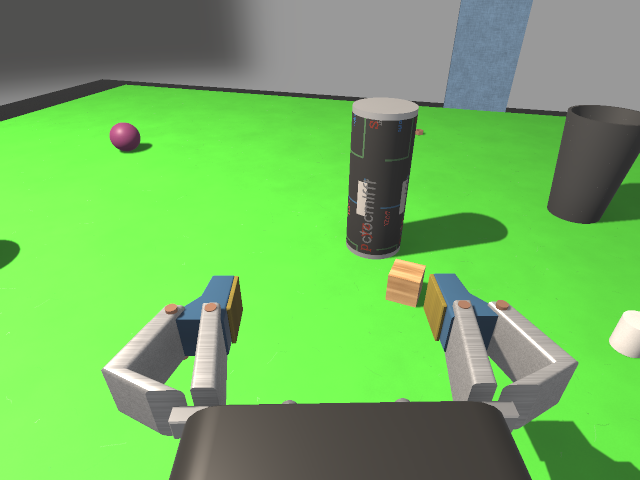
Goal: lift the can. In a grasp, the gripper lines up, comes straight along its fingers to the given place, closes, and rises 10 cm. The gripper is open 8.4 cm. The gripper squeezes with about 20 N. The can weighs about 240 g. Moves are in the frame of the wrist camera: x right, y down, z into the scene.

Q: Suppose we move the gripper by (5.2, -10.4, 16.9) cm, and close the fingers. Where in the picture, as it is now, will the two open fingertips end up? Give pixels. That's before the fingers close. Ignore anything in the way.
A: (338, 148) and (434, 147)

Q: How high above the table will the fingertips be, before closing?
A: 9.6 cm

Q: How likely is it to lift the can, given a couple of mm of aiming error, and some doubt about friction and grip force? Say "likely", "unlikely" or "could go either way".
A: likely

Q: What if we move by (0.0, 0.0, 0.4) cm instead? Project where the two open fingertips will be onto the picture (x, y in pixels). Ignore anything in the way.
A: (242, 291) and (423, 289)

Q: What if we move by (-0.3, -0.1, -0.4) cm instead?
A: (232, 292) and (422, 290)

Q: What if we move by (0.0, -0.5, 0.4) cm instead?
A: (242, 282) and (423, 280)

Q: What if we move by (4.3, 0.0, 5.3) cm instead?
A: (333, 280) and (475, 279)
